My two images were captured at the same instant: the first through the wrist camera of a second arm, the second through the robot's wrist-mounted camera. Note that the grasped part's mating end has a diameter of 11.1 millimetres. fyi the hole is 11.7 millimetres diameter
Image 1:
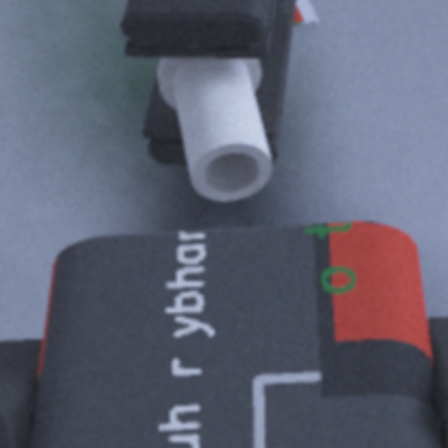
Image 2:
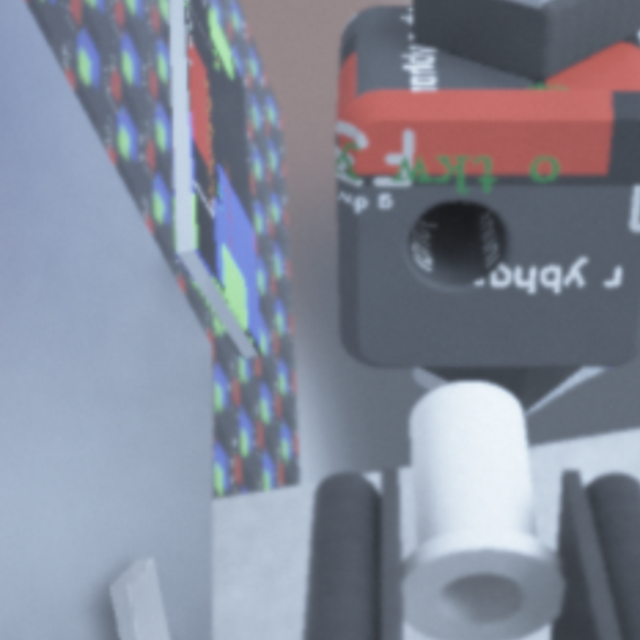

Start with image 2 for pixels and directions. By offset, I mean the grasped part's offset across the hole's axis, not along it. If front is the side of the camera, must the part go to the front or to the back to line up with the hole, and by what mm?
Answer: To the front, 2.8 mm.
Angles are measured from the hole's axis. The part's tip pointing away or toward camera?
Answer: toward
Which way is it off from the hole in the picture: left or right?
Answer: Left
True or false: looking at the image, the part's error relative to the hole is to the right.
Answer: False
